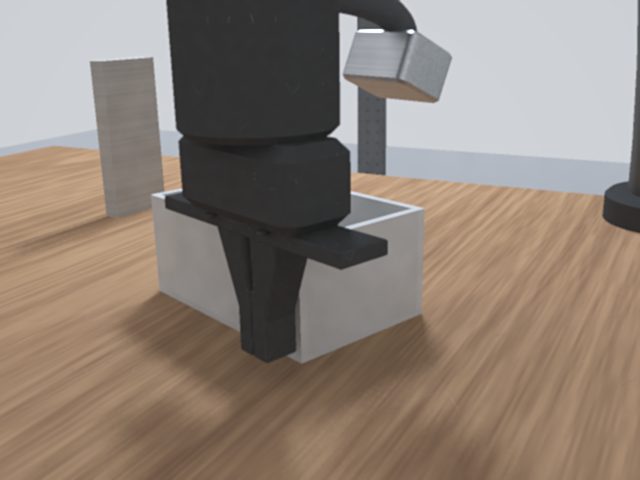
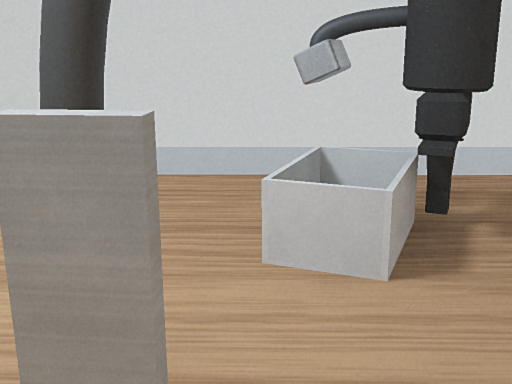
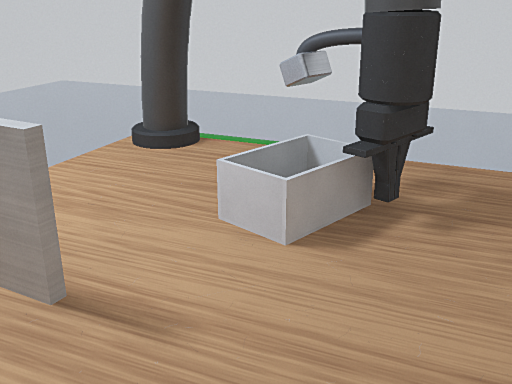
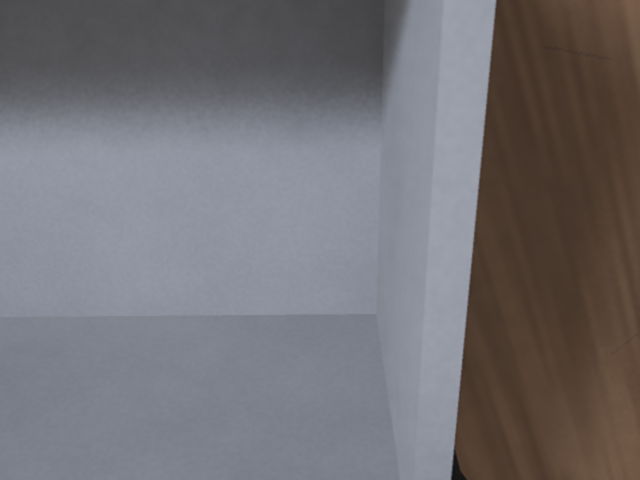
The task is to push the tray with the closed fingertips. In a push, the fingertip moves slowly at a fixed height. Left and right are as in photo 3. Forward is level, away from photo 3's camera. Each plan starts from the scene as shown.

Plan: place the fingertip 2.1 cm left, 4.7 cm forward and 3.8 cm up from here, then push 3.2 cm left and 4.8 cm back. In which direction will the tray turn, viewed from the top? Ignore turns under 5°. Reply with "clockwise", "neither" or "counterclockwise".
clockwise

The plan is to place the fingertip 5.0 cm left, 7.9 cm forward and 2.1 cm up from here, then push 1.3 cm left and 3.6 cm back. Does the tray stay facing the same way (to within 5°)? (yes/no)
yes

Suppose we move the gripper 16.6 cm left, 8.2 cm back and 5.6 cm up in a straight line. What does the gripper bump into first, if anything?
The tray

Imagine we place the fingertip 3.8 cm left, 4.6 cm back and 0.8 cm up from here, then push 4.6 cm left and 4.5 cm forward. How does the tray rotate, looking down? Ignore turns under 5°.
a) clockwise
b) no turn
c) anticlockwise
b

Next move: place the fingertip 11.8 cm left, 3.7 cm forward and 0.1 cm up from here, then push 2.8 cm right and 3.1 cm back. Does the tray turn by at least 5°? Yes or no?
No

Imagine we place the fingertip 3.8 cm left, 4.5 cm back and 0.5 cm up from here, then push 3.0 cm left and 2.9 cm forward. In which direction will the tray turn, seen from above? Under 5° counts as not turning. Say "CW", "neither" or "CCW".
neither

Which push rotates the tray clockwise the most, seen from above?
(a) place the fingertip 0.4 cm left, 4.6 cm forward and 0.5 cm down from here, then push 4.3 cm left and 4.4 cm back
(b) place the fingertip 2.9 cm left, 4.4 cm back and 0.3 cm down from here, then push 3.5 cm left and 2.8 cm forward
(a)

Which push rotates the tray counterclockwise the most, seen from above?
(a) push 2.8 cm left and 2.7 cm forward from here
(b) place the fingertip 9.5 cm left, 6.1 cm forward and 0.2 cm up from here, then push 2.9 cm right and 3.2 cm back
(a)

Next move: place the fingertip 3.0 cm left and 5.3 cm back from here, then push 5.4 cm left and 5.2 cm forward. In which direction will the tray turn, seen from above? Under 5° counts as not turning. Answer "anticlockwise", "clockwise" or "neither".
neither

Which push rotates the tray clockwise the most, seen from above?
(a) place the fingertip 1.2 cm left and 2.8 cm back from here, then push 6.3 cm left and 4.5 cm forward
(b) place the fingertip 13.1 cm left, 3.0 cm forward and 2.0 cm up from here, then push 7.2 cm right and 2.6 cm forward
(b)
